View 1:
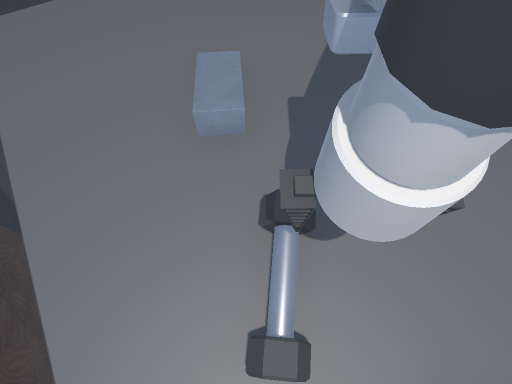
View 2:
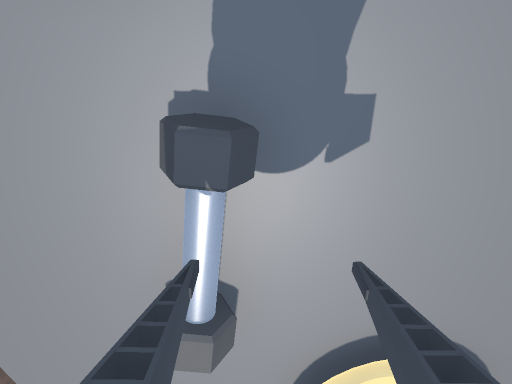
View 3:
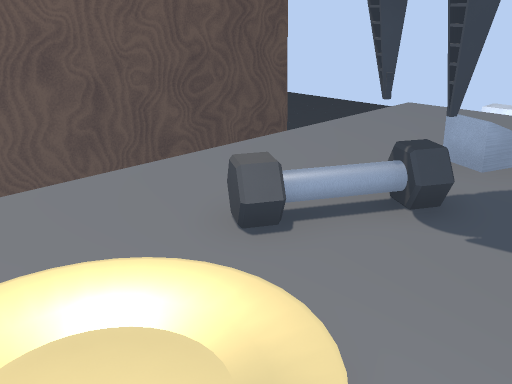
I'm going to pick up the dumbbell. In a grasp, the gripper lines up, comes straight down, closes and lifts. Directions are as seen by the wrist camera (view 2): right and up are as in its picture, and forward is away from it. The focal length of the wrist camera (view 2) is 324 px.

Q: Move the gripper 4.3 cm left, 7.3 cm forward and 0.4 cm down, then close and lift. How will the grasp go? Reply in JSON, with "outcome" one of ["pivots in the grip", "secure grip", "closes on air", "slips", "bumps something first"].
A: {"outcome": "secure grip"}

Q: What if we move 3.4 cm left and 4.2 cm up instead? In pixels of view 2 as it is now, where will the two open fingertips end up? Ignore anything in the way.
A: (120, 166) and (273, 168)

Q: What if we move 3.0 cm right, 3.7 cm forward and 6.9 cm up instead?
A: (266, 122) and (387, 123)

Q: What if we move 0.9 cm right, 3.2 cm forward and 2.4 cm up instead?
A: (226, 206) and (350, 208)
